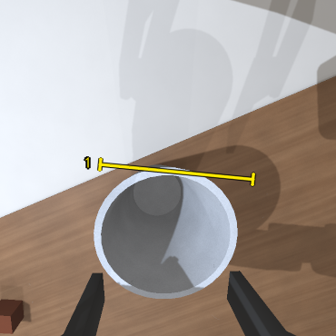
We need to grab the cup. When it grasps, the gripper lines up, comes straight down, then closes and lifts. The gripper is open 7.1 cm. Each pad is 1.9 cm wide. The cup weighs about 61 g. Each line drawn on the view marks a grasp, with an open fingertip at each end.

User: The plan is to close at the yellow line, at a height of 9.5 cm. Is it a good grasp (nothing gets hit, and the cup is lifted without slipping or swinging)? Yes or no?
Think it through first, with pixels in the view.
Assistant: Open fingertips: [100, 164] and [252, 179]
Way in: clear.
The fingers overlap it by 0.3 cm from their tips.
They meet a corner or a slope.
That's too steep for friction to hold.
Answer: No
